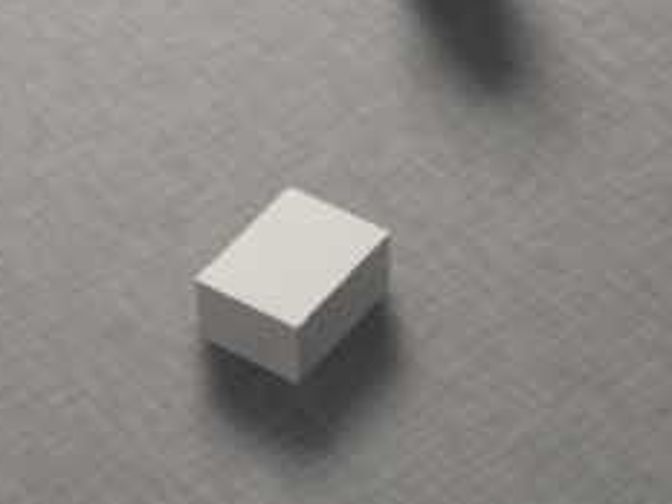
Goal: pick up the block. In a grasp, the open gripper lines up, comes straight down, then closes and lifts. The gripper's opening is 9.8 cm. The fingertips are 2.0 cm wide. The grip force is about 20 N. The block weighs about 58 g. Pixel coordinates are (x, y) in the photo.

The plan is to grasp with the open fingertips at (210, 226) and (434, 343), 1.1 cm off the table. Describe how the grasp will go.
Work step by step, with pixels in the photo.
Way in: clear.
The fingers overlap it by 1.6 cm from their tips.
Width at the pads: 4.2 cm
Once gripped, the pads press on it head-on.
Weight: about 58 g
Center of mass: (294, 283), 0.7 cm horizontally from the middle of where it's gripped
The pads can hold that.
Answer: It's held firmly, and lifts cleanly.
